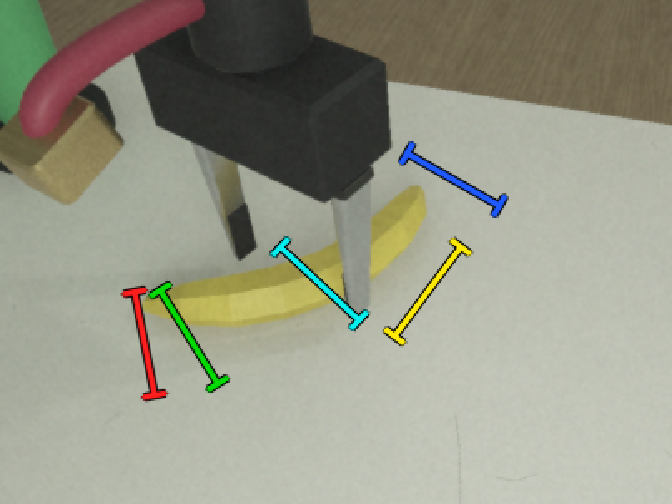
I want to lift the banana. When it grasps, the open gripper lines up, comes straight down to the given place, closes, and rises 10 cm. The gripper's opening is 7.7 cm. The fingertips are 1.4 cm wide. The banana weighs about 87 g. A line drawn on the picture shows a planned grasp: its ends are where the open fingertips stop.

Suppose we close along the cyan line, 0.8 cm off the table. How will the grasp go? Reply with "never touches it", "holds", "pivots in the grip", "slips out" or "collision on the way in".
holds
